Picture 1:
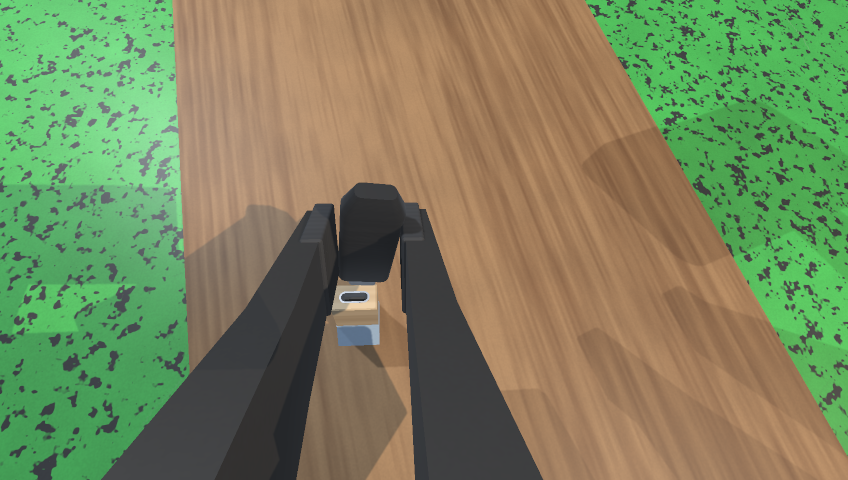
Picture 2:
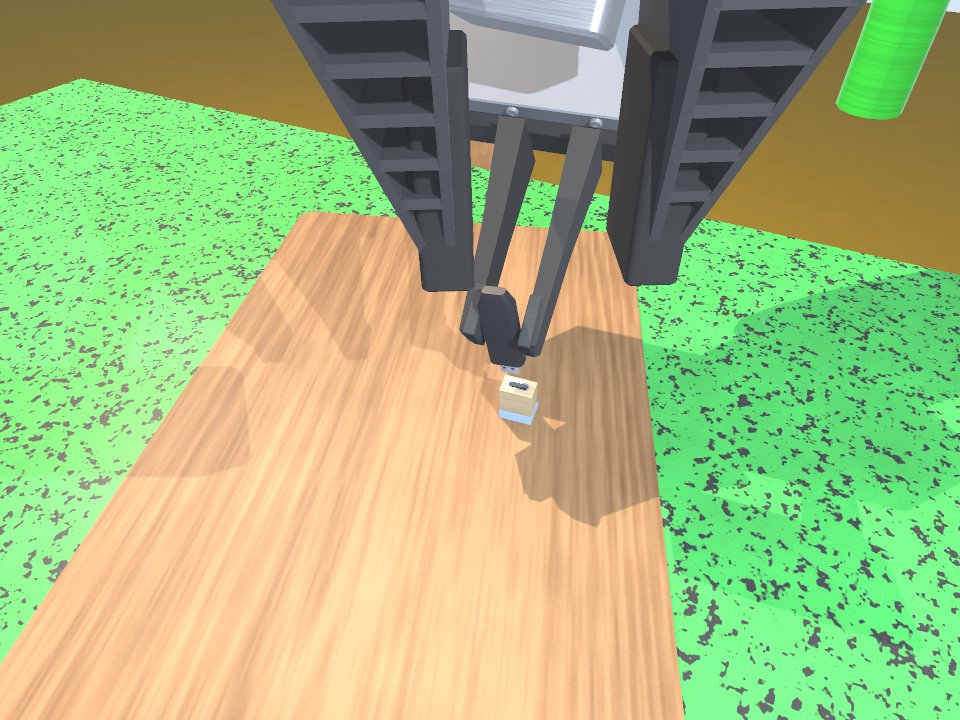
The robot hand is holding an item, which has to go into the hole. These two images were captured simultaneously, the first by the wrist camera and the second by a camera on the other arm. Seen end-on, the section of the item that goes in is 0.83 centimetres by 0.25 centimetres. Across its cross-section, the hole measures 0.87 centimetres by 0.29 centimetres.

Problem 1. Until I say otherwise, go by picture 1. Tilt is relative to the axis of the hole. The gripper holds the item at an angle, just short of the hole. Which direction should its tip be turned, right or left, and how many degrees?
Right, 8 degrees

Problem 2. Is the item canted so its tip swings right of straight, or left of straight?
Left

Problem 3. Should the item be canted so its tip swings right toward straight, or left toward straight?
Right

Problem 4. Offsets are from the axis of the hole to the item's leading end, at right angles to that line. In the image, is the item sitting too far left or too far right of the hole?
Right

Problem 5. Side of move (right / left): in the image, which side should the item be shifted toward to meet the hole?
Left

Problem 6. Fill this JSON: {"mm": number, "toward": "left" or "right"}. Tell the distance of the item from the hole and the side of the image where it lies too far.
{"mm": 3.4, "toward": "right"}
